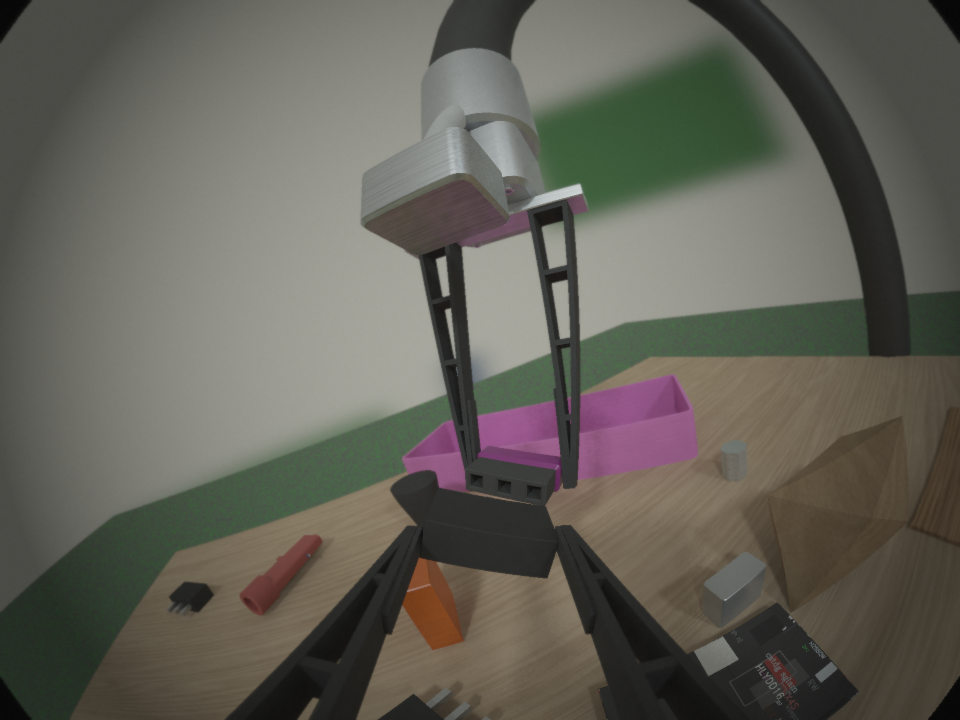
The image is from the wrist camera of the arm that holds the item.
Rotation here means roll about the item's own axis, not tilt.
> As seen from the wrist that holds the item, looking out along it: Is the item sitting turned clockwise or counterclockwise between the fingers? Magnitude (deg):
clockwise, 11°

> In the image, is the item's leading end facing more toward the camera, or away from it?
away
